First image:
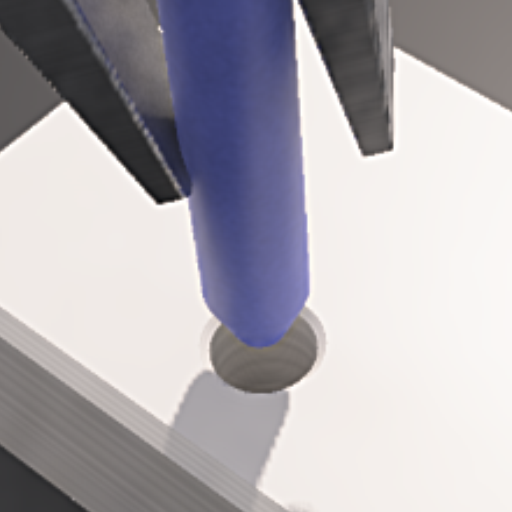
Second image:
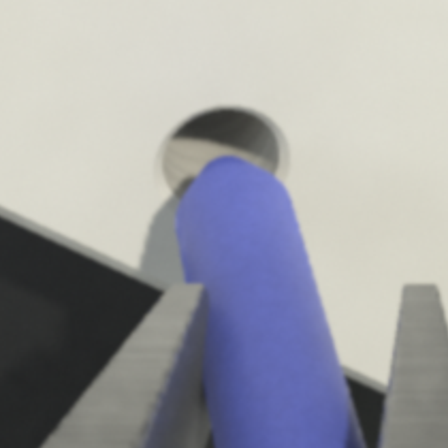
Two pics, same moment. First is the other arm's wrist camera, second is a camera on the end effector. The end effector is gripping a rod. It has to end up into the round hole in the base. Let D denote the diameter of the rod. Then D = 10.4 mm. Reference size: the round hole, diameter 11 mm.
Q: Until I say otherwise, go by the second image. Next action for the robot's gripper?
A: It's lined up and straight, so guide it straight in.
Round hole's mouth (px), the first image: x=262, y=343
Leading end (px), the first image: x=260, y=326
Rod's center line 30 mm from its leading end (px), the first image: x=236, y=101
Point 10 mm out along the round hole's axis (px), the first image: x=255, y=279
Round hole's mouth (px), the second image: x=222, y=165
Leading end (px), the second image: x=225, y=179
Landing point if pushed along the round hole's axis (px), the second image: x=222, y=164
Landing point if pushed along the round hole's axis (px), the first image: x=262, y=343
